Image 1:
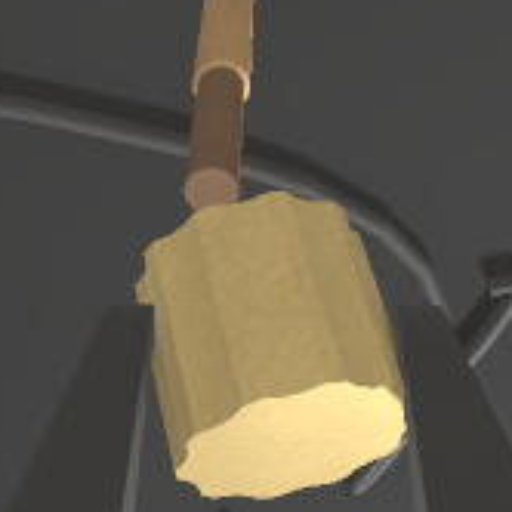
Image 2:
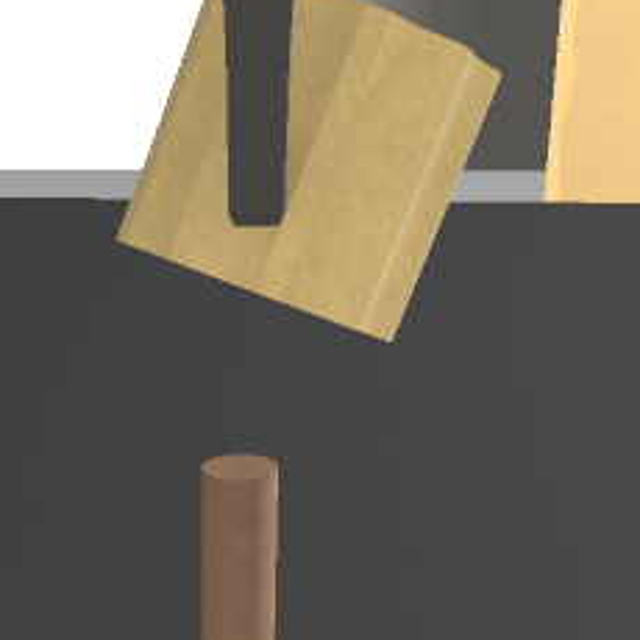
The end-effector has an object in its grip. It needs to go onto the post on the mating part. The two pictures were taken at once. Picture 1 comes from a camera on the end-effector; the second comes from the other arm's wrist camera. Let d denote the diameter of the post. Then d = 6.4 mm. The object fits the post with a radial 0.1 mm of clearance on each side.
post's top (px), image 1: [211, 191]
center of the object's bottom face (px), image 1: [248, 264]
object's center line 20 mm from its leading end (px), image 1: [294, 430]
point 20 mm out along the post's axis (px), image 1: [202, 295]
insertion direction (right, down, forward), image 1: [0.00, -0.53, 0.85]
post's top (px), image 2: [239, 467]
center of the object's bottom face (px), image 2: [251, 290]
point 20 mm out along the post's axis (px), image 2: [242, 225]
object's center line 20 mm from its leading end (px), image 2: [346, 46]
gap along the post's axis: 13.7 mm
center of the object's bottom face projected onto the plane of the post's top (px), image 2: [249, 449]
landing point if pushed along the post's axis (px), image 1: [250, 196]
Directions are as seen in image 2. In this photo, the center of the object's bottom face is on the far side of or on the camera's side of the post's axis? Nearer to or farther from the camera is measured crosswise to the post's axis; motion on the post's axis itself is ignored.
far side
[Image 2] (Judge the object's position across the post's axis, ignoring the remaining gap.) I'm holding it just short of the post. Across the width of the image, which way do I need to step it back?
To the left.
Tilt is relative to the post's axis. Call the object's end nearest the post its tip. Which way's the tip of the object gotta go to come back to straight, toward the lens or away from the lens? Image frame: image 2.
Away
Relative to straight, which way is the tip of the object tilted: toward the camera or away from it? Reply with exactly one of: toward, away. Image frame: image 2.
toward
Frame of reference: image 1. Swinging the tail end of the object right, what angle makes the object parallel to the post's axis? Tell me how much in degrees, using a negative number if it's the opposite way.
-15
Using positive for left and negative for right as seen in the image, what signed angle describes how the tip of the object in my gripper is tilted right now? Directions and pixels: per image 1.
15°
